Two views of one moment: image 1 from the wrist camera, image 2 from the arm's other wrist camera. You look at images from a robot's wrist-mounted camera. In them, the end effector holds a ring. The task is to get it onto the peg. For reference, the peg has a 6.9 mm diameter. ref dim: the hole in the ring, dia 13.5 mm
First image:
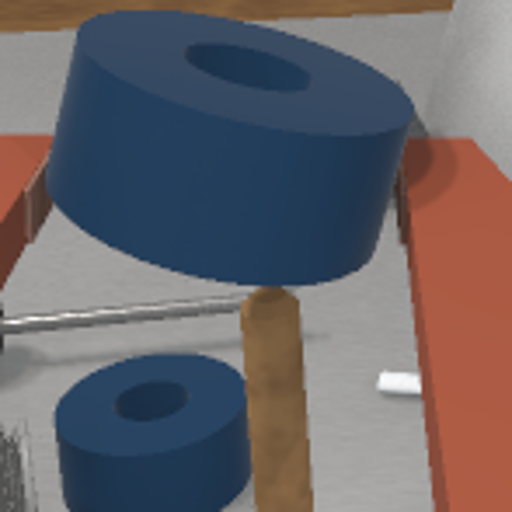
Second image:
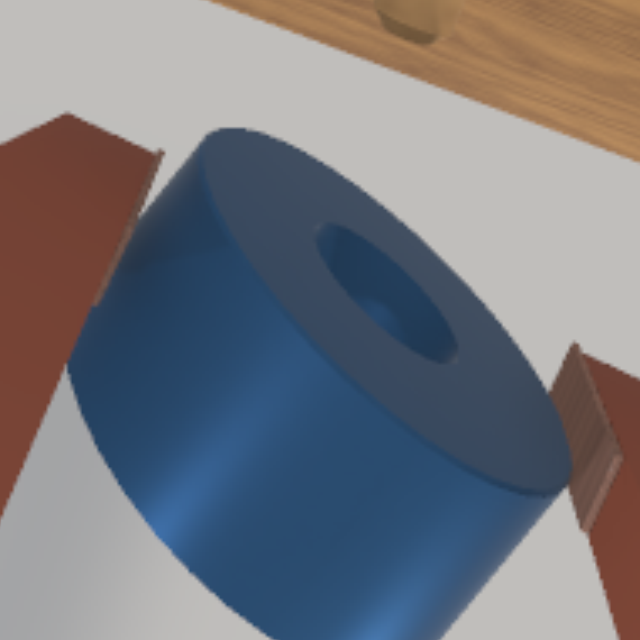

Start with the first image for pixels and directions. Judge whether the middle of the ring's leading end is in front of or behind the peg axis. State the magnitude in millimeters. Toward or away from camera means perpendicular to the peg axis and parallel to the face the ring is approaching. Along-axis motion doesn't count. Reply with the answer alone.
10.7 mm in front
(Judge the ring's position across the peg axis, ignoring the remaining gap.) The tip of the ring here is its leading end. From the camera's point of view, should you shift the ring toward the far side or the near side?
The far side
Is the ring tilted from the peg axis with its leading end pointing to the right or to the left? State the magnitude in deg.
18° left
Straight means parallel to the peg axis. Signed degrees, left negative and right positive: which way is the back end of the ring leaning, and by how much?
+18°
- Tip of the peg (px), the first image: [268, 294]
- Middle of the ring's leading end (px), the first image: [213, 205]
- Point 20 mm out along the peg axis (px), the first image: [256, 127]
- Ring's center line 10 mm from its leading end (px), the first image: [236, 115]
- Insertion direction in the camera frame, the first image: [0.05, 0.98, 0.21]
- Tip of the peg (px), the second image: [406, 34]
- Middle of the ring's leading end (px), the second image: [386, 290]
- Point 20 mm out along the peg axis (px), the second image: [317, 263]
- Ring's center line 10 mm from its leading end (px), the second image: [300, 396]
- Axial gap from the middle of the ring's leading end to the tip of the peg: 15.6 mm
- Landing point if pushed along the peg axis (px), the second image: [463, 91]
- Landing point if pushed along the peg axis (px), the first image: [225, 344]
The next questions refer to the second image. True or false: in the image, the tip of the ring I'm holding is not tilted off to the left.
True
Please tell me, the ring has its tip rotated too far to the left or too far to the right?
Too far to the right.
